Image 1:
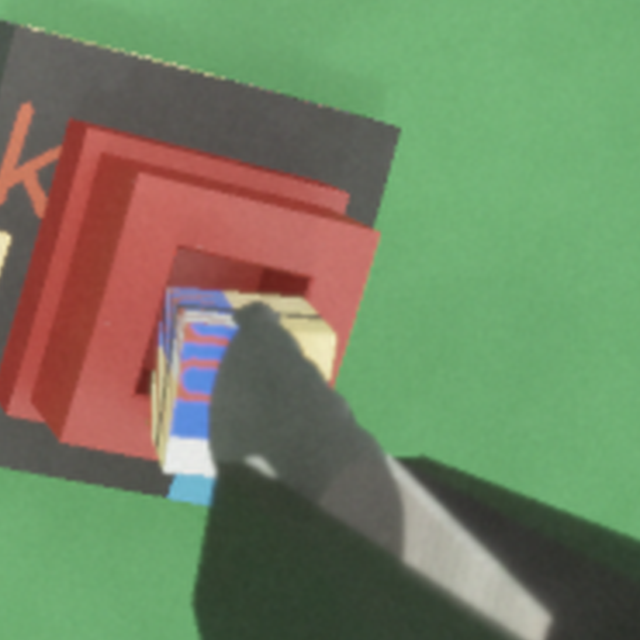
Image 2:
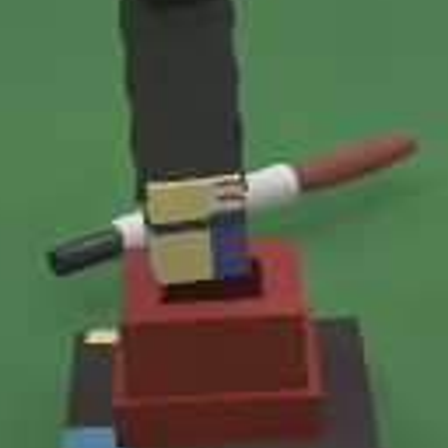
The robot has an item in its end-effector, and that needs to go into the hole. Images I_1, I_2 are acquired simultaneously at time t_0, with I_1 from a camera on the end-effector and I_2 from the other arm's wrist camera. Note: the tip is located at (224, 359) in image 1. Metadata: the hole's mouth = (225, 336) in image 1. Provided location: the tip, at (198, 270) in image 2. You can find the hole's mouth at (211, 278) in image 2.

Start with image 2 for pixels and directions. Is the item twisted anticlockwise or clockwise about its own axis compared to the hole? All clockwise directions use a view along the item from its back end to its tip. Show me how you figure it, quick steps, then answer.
Across its tip, its midline runs from (155, 275) to (240, 265)
Matched to the hole, that would run from (155, 273) to (240, 266)
So it's rolled about 10° anticlockwise
Final answer: anticlockwise
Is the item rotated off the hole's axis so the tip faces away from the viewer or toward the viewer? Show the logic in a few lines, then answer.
If it were straight, the item would be seen about 65° from end-on
It's seen about 77° from end-on
Its back end leans 77 - 65 = 12° away from the viewer, so its tip points toward the viewer
Final answer: toward
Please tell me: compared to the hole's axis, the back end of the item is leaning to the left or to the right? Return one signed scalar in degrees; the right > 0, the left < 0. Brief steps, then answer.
Tip at (198, 270)
30 mm back along its center line: (181, 74)
If it were straight, that would be at (186, 84)
The difference has a component of 4.3 px to the left
At about 6.83 px/mm, that's 4.3 / 6.83 = 0.6 mm
Its back end leans asin(0.6 / 30) = 1° that way, so its tip points to the right
Final answer: -1
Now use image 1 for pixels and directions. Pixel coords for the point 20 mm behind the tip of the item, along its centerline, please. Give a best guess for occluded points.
(261, 423)
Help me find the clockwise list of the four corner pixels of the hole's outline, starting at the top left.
(179, 248), (312, 279), (267, 420), (135, 394)
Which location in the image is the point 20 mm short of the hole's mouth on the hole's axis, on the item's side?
(306, 400)
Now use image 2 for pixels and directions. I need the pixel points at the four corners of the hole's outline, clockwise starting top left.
(163, 261), (258, 255), (261, 297), (161, 303)
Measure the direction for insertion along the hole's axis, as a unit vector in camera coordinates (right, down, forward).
[0.03, 0.85, 0.52]
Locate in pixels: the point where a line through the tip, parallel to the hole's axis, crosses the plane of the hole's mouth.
(198, 279)
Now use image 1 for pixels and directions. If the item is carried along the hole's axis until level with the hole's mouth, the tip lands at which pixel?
(218, 355)
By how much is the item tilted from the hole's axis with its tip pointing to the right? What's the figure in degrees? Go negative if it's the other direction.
12
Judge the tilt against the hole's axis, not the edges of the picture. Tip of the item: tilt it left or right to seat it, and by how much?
Left by 12°
